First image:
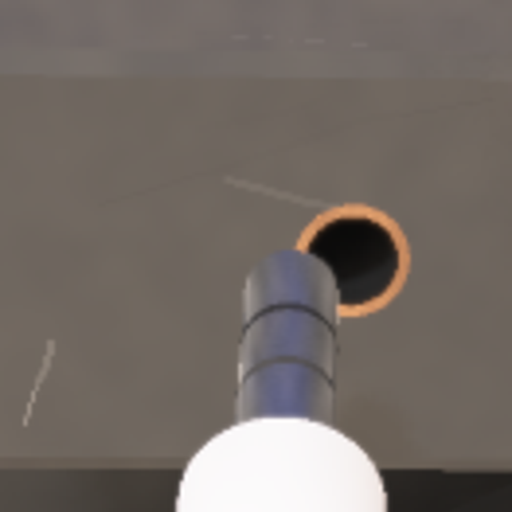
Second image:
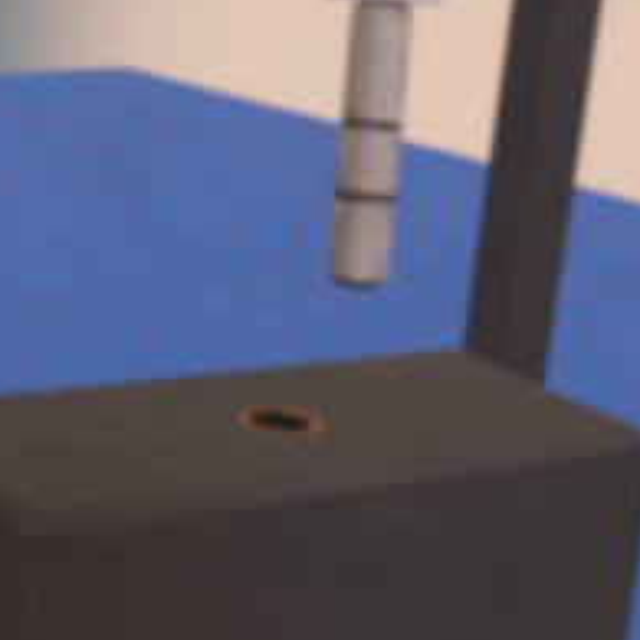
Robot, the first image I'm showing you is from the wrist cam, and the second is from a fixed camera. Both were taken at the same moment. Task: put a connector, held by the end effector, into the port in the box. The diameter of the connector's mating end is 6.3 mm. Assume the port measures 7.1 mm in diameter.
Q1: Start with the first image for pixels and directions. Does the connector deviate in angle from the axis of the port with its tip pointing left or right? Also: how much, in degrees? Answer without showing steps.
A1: 5° right
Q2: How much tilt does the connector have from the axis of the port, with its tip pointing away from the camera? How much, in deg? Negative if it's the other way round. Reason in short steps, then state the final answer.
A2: Tip at (291, 286)
30 mm back along its center line: (281, 508)
If it were straight, that would be at (318, 448)
The difference has a component of 54.1 px away from the camera
At about 15.65 px/mm, that's 54.1 / 15.65 = 3.5 mm
Its back end leans asin(3.5 / 30) = 7° that way, so its tip points towards the camera
=> -7
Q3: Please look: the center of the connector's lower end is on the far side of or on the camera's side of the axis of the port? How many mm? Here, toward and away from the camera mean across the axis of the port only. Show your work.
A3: The first image: tip at (291, 286), port at (351, 261)
The second image: tip at (356, 286), port at (279, 421)
Let g be the gap along the axis, d the offset away from the first image's camera, and s the offset to the right in the first image
s ≈ -4.6 mm
In the first image it looks 0.7 mm out along the axis: 0.31 g + 0.95 d + 0.04 s = 0.7
In the second image it looks 14.9 mm out along the axis: 0.95 g + 0.18 d - 0.25 s = 14.9
Solving: g = 15.2 mm, d = -4.0 mm
=> 4.0 mm to the camera's side
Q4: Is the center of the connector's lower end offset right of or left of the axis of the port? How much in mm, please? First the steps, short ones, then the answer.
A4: Tip at (291, 286), port at (351, 261)
Gap along the axis ≈ 15.3 mm
Pushed straight in, it lands at (280, 220)
Its miss has a component of 61.7 px left
Scale that way ≈ 13.41 px/mm
Offset = 61.7 / 13.41 = 4.6 mm
=> 4.6 mm left
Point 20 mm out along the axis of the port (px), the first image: (373, 351)
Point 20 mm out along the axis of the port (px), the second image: (303, 238)
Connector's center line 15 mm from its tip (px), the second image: (369, 143)
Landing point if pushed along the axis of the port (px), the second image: (338, 425)
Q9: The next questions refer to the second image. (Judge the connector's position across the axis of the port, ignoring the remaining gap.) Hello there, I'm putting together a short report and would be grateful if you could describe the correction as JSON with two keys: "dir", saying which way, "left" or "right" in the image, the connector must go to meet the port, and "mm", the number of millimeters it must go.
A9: {"dir": "left", "mm": 6.1}
